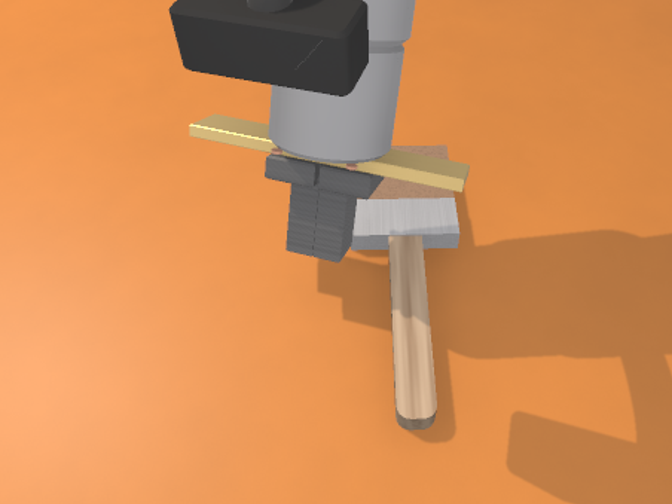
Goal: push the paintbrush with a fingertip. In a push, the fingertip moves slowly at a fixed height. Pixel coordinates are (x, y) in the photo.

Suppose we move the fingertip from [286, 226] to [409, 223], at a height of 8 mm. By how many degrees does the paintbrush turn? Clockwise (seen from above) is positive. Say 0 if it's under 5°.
20
